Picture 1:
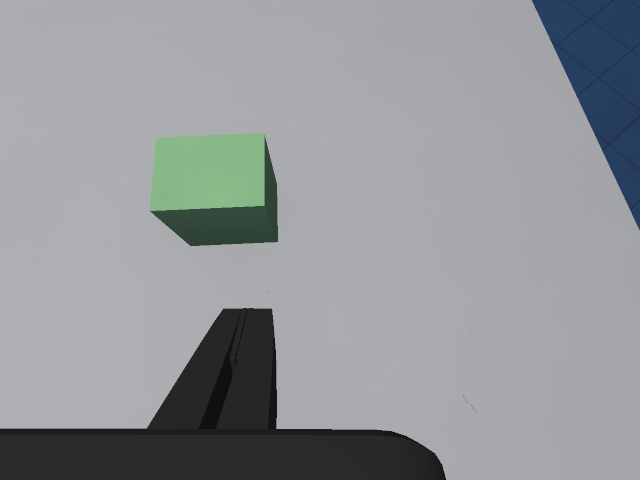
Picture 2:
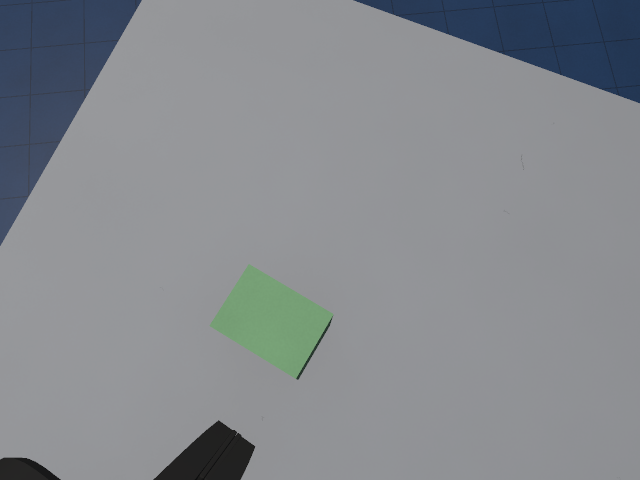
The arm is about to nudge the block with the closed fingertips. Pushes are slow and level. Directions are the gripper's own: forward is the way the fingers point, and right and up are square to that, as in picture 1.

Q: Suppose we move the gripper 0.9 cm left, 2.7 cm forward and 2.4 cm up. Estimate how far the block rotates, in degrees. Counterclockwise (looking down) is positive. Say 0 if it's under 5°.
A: 0
